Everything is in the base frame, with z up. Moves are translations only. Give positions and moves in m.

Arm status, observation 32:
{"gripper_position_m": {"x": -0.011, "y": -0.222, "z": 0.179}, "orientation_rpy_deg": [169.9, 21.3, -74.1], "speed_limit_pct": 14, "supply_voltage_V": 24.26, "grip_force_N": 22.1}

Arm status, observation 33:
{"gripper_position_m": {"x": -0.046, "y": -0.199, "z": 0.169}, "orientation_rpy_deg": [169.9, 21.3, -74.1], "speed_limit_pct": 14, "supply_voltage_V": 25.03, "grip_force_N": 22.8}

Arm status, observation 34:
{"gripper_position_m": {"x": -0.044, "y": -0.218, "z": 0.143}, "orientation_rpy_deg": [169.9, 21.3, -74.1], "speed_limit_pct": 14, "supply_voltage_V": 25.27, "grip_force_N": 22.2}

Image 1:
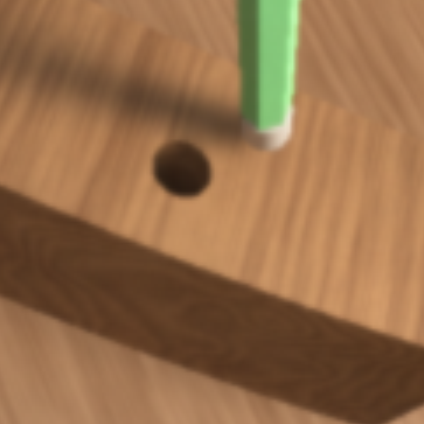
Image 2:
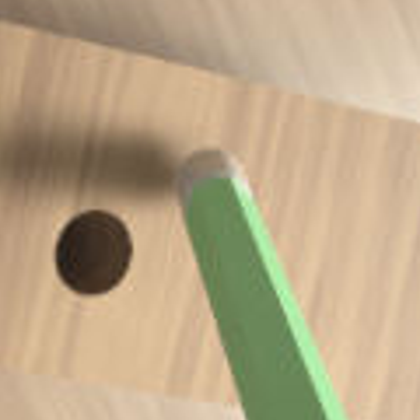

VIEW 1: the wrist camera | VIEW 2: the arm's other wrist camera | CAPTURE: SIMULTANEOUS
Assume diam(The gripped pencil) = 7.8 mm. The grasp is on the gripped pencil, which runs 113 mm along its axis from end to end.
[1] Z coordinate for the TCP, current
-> 0.143 m

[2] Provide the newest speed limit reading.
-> 14%

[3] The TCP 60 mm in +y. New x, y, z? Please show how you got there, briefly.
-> Now at {"x": -0.044, "y": -0.218, "z": 0.143}
Move by {"x": 0.000, "y": 0.060, "z": 0.000}
x: -0.044 + 0.000 = -0.044
y: -0.218 + 0.060 = -0.158
z: 0.143 + 0.000 = 0.143
=> {"x": -0.044, "y": -0.158, "z": 0.143}

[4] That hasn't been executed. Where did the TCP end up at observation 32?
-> {"x": -0.011, "y": -0.222, "z": 0.179}
